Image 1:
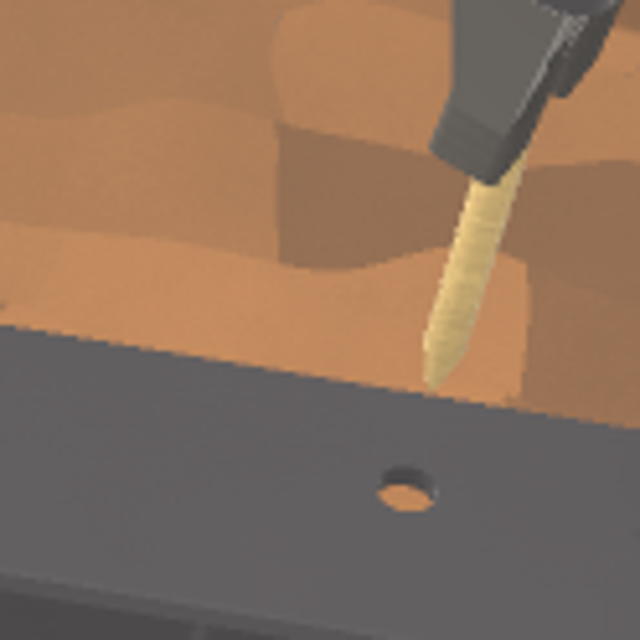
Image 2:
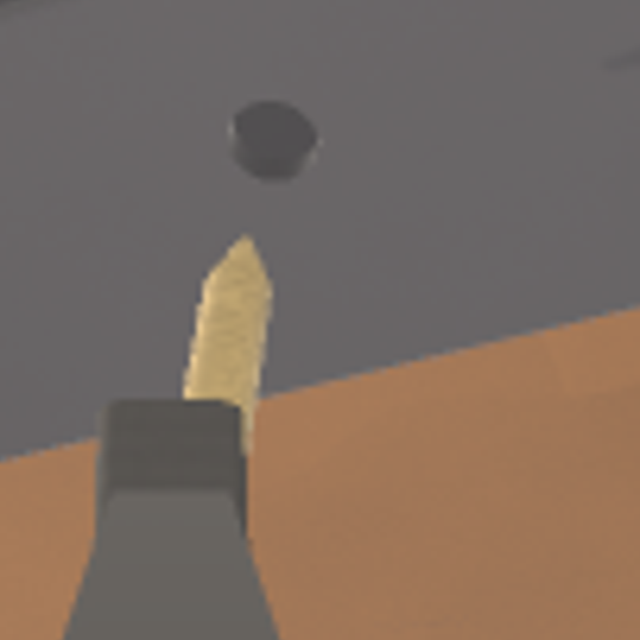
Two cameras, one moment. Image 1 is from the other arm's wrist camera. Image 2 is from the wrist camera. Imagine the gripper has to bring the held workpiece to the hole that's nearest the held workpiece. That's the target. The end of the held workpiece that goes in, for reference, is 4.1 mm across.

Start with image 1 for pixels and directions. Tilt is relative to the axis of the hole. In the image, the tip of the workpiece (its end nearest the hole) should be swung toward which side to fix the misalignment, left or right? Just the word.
right
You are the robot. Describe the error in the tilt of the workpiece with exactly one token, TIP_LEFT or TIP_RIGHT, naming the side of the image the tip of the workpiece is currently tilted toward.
TIP_LEFT
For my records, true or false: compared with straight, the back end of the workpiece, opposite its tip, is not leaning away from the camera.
False
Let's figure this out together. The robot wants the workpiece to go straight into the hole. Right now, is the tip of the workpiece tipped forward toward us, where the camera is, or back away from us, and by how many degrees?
Forward toward us, 2 degrees.
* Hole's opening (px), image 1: (407, 489)
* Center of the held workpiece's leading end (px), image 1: (430, 390)
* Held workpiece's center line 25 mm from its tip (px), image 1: (488, 202)
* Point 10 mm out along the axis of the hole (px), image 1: (421, 420)
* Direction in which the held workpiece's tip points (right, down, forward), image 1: [-0.15, 0.69, 0.70]
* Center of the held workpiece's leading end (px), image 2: (246, 240)
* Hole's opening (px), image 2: (272, 141)
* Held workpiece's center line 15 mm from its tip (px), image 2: (224, 369)
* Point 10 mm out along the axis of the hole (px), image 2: (252, 220)
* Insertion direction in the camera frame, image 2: [0.16, -0.43, 0.89]
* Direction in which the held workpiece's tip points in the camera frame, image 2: [0.11, -0.39, 0.92]
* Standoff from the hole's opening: 13.6 mm
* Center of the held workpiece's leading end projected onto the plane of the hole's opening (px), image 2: (274, 132)
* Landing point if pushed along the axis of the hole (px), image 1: (411, 485)
